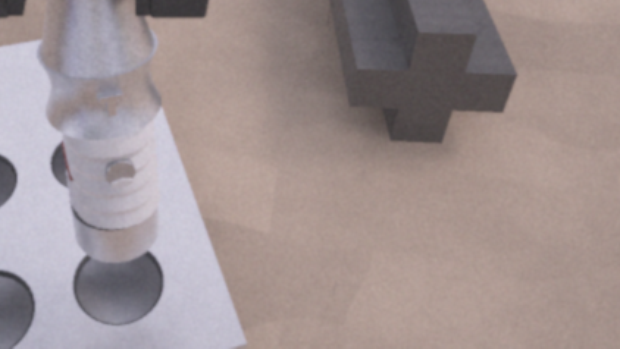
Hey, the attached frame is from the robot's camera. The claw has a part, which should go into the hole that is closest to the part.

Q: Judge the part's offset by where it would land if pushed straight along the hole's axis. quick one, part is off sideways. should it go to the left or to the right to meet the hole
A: to the left

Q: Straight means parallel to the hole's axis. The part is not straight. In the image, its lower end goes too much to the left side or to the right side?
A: right

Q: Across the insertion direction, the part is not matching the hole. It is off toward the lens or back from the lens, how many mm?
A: Toward the lens, 2 mm.

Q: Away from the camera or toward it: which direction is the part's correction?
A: Away from the camera.

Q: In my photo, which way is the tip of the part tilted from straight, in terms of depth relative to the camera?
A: Toward the camera

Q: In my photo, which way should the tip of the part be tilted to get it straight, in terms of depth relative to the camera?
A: Away from the camera
